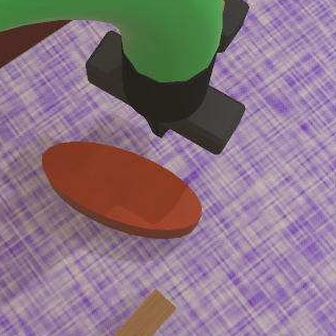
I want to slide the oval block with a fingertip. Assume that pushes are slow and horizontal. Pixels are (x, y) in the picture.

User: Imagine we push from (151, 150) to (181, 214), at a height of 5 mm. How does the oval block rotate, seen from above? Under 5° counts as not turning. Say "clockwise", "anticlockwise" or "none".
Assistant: clockwise
